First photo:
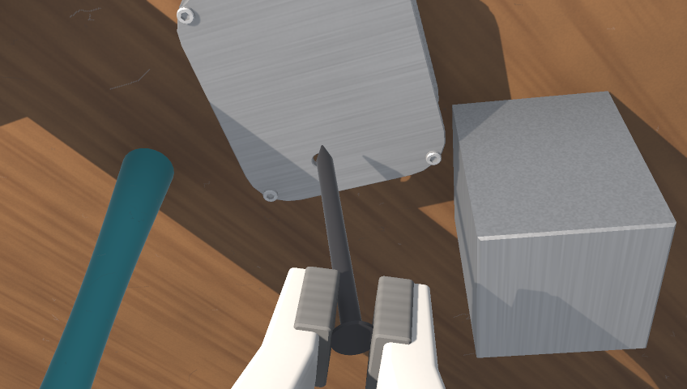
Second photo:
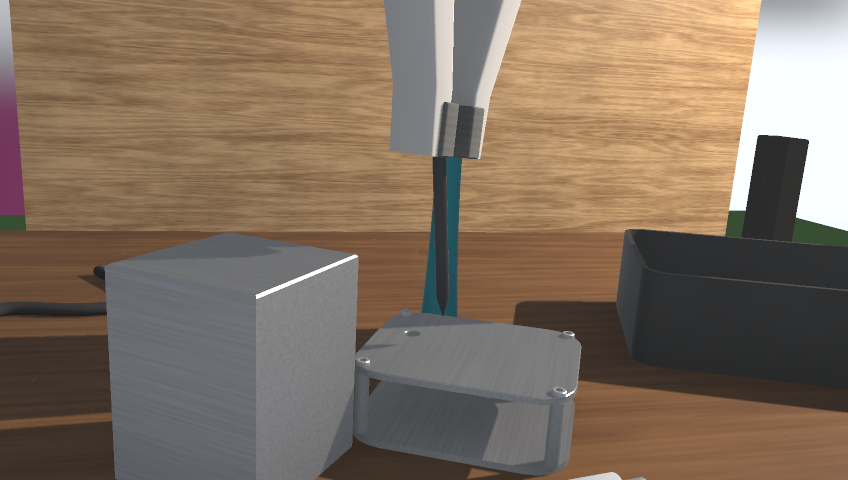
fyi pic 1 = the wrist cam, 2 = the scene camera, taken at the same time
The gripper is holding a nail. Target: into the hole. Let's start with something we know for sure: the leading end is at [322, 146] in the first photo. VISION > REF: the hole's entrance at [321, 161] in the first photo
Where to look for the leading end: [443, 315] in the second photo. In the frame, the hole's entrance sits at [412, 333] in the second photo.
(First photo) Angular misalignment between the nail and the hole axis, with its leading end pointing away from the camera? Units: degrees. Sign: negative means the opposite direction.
0
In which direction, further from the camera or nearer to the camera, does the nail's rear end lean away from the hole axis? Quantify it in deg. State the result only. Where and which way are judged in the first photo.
0°
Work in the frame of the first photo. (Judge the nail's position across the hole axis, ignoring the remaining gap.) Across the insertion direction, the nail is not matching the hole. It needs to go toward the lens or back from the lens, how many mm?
Back from the lens, 13.5 mm.
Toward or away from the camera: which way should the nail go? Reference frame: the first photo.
Away from the camera
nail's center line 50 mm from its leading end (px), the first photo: [342, 268]
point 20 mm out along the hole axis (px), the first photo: [319, 201]
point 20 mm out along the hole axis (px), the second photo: [414, 283]
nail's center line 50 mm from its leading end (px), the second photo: [439, 185]
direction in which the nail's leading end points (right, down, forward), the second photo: [0.03, 0.94, 0.33]
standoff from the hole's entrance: 10.6 mm
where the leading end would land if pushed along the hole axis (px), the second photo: [441, 342]
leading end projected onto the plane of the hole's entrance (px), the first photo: [323, 125]
